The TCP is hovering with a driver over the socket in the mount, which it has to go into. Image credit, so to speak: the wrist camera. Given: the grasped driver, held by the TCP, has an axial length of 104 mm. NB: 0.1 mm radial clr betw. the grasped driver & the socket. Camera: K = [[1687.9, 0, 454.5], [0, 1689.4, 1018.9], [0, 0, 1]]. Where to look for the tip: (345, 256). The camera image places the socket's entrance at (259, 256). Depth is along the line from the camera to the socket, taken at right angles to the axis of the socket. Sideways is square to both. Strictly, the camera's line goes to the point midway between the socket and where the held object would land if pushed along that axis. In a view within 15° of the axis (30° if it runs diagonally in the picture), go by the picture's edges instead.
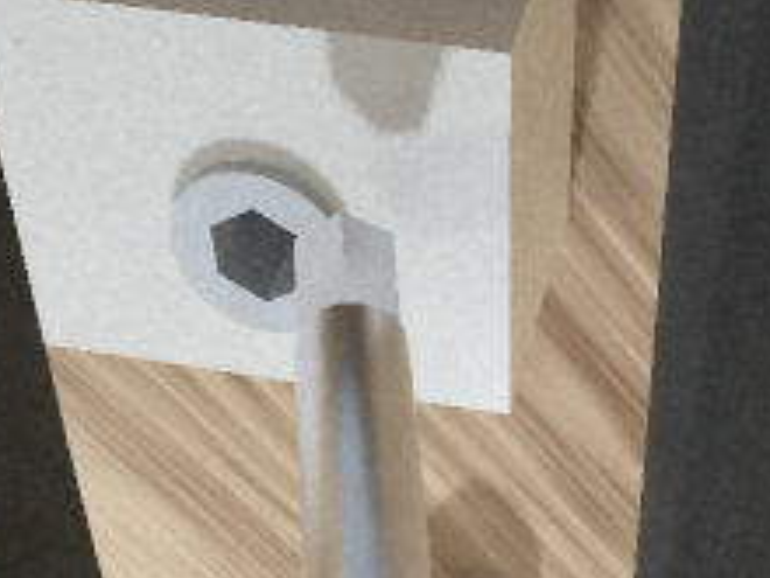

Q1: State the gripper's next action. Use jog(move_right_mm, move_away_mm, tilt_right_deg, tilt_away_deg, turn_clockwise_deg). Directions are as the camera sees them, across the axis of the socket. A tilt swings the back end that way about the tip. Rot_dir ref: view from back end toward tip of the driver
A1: jog(-5.9, 8.3, -16, 8, 0)
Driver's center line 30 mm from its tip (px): (366, 566)
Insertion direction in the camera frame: [0.23, -0.87, 0.43]
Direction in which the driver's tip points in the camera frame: [-0.08, -0.88, 0.46]
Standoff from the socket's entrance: 5 mm
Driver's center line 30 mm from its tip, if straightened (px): (229, 566)
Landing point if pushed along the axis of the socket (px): (361, 212)
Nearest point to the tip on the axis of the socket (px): (242, 299)
